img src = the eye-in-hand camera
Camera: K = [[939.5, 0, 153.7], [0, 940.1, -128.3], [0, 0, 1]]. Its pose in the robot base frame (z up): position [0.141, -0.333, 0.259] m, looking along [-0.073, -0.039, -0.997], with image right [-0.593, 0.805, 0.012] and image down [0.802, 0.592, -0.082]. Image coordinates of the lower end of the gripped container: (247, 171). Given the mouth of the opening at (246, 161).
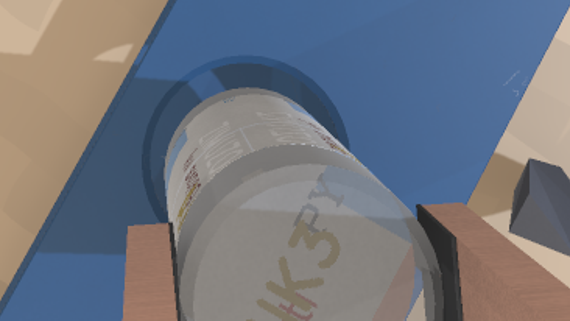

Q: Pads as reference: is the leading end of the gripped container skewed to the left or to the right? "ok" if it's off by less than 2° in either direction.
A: ok
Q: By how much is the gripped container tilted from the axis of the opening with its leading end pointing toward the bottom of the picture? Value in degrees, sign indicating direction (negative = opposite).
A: 0
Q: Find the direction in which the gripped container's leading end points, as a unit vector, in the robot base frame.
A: [0.01, 0.00, -1.00]
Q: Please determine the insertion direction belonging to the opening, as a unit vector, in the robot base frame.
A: [0.00, 0.00, -1.00]
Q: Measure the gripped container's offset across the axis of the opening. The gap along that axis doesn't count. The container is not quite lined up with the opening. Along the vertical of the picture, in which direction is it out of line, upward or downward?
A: Downward
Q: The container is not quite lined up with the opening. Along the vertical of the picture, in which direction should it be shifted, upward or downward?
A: Upward
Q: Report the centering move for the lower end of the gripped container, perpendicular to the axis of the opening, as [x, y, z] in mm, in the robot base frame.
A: [-1.7, -1.6, 0.0]
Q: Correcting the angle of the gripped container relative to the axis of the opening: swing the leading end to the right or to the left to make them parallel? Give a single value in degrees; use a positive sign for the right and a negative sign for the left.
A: 0
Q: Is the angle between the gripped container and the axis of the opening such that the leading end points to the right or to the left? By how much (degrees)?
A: 0°
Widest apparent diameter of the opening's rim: 197 px
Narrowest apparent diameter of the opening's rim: 191 px
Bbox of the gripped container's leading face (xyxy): [173, 95, 322, 248]
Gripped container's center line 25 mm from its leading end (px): (261, 199)
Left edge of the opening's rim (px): (150, 161)
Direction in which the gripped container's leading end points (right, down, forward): [-0.02, 0.08, 1.00]
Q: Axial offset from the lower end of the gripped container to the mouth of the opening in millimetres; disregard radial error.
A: Unclear when looking along the axis: roughly 0 to 7 mm. A look from the side would help.
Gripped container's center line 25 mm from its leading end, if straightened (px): (260, 199)
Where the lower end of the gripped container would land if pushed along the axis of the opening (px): (247, 171)
